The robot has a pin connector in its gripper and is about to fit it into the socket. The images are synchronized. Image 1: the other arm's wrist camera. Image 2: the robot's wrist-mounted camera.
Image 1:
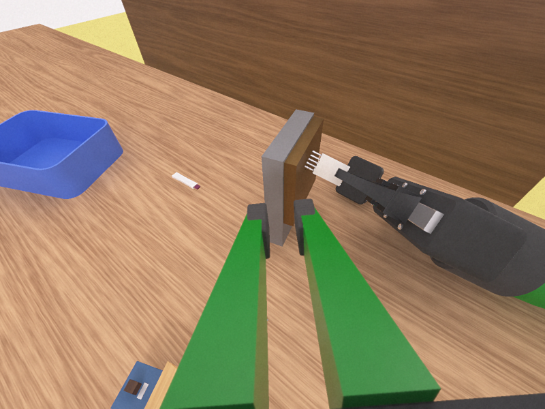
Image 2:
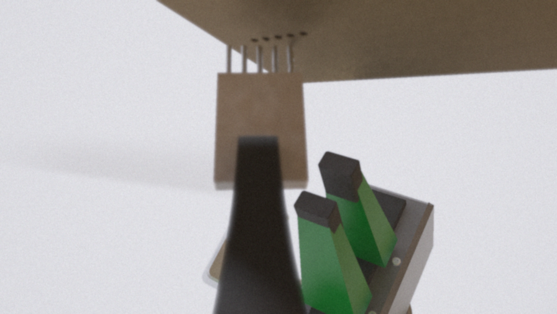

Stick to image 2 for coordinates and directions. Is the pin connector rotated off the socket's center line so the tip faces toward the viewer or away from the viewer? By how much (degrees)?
17 degrees away

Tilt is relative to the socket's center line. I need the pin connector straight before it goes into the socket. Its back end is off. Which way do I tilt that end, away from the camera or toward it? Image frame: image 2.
Away from the camera.

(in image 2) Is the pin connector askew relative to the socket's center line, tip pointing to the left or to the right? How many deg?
11 degrees left

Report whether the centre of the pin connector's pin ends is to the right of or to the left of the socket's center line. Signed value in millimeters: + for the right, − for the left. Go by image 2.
-3.6

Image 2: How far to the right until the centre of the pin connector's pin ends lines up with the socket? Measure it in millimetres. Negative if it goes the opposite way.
+3.6

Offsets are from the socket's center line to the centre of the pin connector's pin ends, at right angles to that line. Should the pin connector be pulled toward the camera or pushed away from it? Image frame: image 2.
pulled

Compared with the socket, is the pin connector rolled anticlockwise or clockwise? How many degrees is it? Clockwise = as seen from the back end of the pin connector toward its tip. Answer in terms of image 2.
38 degrees clockwise
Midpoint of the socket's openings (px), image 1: [306, 162]
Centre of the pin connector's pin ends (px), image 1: [308, 158]
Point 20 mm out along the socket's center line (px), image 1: [328, 168]
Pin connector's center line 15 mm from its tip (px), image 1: [324, 166]
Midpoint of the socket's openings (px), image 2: [278, 37]
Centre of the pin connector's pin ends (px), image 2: [259, 47]
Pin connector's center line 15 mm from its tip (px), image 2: [260, 103]
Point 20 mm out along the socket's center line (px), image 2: [259, 123]
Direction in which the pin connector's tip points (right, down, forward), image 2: [-0.03, -0.90, 0.44]
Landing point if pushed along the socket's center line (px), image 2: [261, 39]
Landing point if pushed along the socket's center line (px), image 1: [306, 158]

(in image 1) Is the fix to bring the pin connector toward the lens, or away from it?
Away from the lens, 3.1 mm.
